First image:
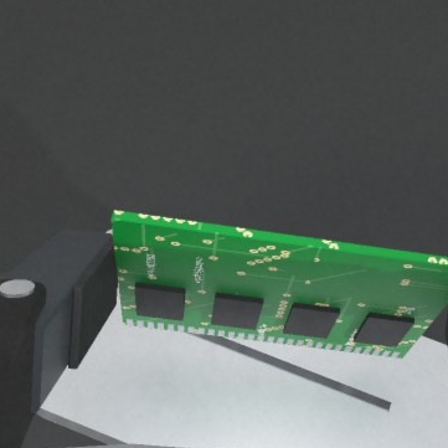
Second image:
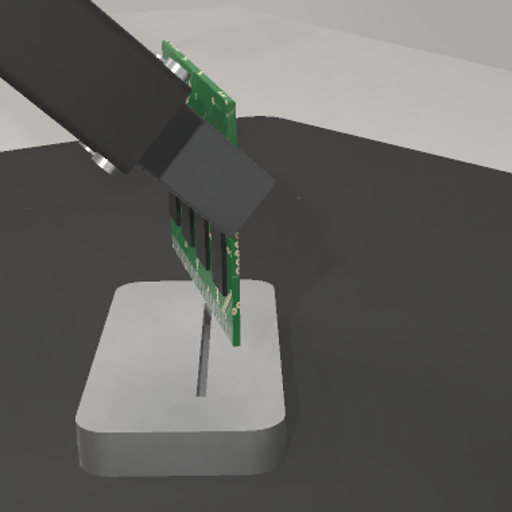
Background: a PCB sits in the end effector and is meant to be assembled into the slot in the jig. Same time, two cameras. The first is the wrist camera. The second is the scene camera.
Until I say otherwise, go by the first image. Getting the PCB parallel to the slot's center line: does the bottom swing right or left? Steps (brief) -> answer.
Bottom at [266, 338]
50 mm back along its center line: [299, 240]
If it were straight, that would be at [274, 229]
The difference has a component of 26.2 px right
At about 6.41 px/mm, that's 26.2 / 6.41 = 4.1 mm
Its top leans asin(4.1 / 50) = 5° that way, so its bottom points left
So: right
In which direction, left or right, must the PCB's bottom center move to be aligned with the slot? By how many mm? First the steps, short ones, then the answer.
Bottom at [266, 338], slot at [265, 358]
Gap along the axis ≈ 12.9 mm
Pushed straight in, it lands at [265, 358]
Its miss has a component of 0.1 px right
Scale that way ≈ 4.62 px/mm
Offset = 0.1 / 4.62 = 0.0 mm
So: 0.0 mm
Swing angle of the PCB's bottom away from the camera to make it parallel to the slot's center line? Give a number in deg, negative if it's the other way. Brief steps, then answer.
Bottom at [266, 338]
50 mm back along its center line: [299, 240]
If it were straight, that would be at [274, 229]
The difference has a component of 9.3 px closer to the camera
At about 5.89 px/mm, that's 9.3 / 5.89 = 1.6 mm
Its top leans asin(1.6 / 50) = 2° that way, so its bottom points farther from the camera
So: -2
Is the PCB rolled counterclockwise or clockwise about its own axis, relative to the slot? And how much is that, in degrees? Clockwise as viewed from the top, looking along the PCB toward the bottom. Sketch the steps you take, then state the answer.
Across its bottom, its midline runs from [128, 321] to [398, 354]
Matched to the slot, that would run from [142, 286] to [392, 391]
So it's rolled about 16° counterclockwise
So: 16° counterclockwise
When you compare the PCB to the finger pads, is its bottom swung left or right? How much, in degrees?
6° left
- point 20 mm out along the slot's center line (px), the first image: [267, 326]
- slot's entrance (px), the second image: [205, 345]
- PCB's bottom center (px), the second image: [203, 292]
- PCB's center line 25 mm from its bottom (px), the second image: [199, 186]
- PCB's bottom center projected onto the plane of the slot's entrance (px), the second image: [205, 345]
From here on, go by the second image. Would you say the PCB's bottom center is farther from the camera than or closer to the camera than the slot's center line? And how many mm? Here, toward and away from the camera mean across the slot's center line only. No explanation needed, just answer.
0.0 mm
